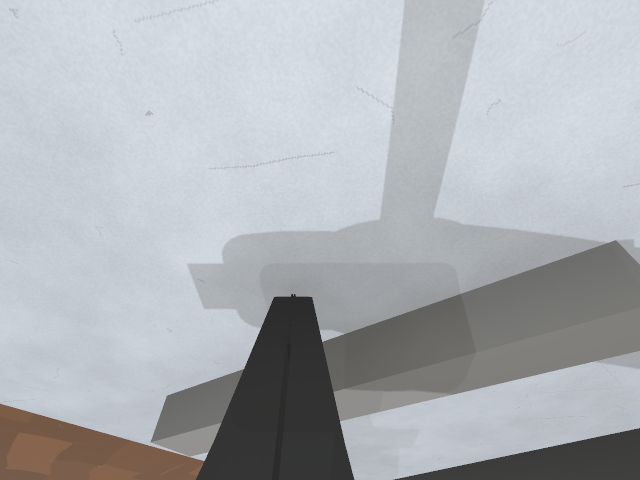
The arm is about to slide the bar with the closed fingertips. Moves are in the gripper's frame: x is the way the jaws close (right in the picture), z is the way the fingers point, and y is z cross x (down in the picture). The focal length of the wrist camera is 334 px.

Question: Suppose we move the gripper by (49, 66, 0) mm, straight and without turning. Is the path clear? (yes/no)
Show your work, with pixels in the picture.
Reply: Path of the gripper's tip: (294, 305) to (405, 393)
Height above the table: 7 mm to 7 mm
After 24 mm, a finger hits the bar at (359, 385).
Answer: no

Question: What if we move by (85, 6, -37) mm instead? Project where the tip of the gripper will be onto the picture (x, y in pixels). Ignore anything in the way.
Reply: (606, 435)

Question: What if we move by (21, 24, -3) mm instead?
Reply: (353, 352)

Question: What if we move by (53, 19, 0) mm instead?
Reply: (439, 338)

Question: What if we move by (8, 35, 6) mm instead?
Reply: (318, 345)

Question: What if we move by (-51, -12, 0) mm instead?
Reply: (130, 281)

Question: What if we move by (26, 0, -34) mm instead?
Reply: (385, 412)

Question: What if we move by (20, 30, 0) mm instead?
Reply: (348, 352)
